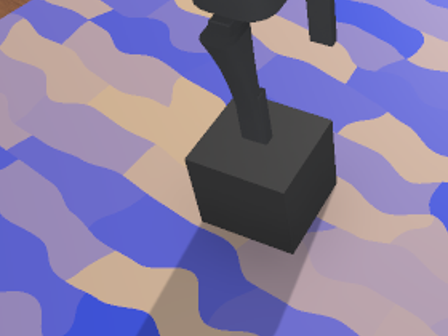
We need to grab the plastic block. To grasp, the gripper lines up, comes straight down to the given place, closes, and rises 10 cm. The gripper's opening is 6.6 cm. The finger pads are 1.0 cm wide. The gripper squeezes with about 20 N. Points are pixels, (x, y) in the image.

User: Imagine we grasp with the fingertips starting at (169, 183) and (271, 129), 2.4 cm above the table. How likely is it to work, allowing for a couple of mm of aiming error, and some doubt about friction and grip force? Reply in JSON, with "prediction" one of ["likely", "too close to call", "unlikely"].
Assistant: {"prediction": "unlikely"}
